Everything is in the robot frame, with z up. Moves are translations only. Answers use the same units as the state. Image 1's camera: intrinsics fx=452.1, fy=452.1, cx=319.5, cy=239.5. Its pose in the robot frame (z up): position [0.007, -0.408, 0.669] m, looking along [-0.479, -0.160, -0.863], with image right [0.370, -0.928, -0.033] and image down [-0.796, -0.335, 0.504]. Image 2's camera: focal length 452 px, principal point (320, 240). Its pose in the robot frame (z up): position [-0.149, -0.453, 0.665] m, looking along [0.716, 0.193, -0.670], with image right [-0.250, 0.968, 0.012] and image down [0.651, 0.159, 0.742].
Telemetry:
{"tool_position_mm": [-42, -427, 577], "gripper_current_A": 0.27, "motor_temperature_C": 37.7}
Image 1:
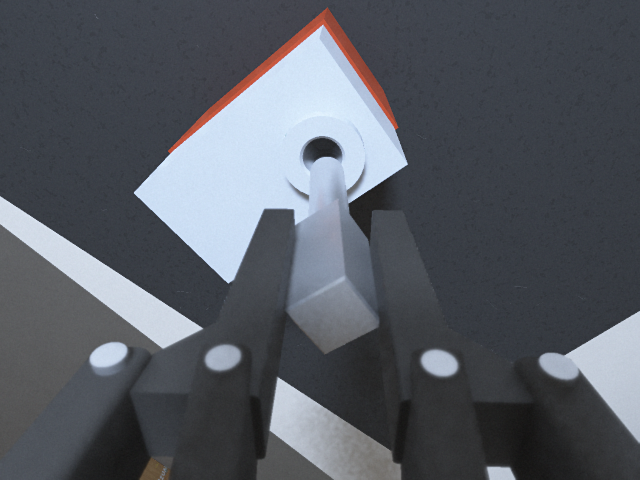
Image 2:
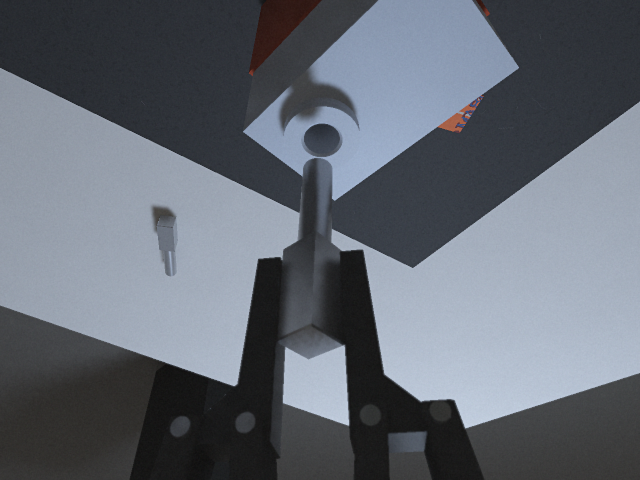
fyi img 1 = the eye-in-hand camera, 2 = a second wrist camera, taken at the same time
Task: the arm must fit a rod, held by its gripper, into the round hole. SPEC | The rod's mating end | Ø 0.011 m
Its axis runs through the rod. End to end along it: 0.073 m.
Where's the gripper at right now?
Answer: [-42, -427, 577]

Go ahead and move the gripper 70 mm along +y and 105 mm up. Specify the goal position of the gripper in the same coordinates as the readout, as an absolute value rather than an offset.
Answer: [-42, -357, 682]
